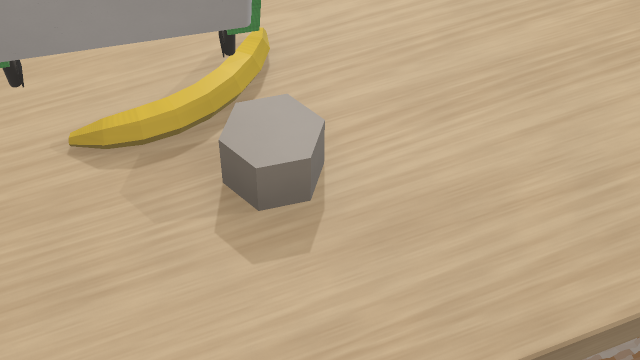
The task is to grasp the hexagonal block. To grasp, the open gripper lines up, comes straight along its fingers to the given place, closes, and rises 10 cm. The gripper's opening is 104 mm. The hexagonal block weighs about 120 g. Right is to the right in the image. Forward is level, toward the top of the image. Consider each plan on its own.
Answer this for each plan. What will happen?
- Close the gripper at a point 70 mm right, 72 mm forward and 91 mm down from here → The fingers miss it, and close on air.
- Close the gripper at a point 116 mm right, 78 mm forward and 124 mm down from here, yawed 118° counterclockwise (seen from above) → The fingers miss it, and close on air.
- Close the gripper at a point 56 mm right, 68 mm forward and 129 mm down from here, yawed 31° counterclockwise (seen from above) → It's held firmly, and lifts cleanly.
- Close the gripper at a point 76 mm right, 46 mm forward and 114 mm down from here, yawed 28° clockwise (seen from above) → It's held firmly, and lifts cleanly.
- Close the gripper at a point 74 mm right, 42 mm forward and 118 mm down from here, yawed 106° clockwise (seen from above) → It's held firmly, and lifts cleanly.
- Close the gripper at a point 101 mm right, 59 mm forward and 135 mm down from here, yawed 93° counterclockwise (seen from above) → It slips out as the fingers close.
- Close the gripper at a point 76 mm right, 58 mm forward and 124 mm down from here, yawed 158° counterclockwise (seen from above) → It's held firmly, and lifts cleanly.
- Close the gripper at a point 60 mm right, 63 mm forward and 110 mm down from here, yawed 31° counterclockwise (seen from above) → It's held firmly, and lifts cleanly.
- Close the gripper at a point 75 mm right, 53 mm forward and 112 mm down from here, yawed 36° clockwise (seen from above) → It's held firmly, and lifts cleanly.
